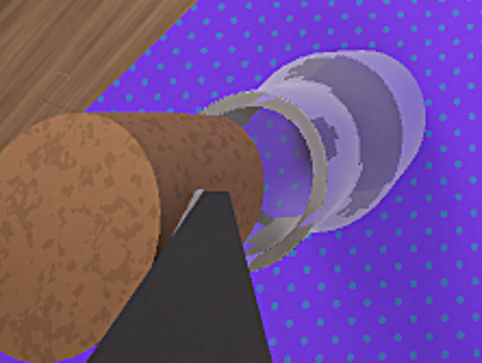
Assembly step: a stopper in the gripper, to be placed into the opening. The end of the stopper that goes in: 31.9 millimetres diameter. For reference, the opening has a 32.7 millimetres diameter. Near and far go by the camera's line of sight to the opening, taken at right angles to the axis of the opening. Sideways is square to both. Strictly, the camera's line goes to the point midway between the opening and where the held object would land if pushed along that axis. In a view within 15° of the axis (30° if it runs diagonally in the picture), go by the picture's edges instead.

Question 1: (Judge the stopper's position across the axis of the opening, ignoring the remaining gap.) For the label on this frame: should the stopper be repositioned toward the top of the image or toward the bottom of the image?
Bottom
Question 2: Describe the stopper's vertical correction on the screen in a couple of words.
Move it down
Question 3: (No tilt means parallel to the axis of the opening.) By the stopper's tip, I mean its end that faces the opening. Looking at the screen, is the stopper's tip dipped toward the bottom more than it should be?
Yes
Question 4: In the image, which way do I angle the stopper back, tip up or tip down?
Tip up
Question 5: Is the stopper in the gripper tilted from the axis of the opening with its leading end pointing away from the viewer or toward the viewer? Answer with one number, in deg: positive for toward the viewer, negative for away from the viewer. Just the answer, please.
7.6
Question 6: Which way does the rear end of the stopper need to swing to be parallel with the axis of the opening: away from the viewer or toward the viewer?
Toward
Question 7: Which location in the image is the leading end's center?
(198, 189)
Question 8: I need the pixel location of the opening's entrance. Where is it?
(244, 179)
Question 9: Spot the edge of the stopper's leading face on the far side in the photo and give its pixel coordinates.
(137, 221)
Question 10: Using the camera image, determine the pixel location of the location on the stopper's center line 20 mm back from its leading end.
(132, 209)
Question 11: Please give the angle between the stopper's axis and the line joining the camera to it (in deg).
32.3 degrees
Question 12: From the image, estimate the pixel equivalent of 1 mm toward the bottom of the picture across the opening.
4.4
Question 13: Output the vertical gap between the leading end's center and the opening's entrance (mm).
26.0 mm
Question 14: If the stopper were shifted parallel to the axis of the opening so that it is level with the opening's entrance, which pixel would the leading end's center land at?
(245, 167)
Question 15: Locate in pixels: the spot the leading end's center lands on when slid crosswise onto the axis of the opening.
(197, 204)
